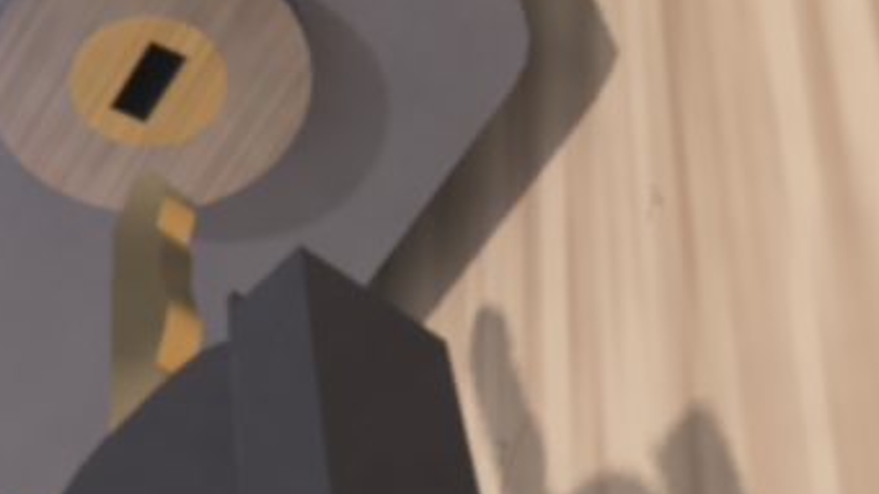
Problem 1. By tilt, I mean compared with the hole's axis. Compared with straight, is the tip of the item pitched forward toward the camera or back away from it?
The tip is pitched back away from the camera.

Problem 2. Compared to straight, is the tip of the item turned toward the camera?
No

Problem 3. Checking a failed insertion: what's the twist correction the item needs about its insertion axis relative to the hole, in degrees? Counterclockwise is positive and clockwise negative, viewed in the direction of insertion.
11°

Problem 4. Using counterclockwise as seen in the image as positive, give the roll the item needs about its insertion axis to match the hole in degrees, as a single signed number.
11

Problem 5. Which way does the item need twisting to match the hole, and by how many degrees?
Counterclockwise, 11°
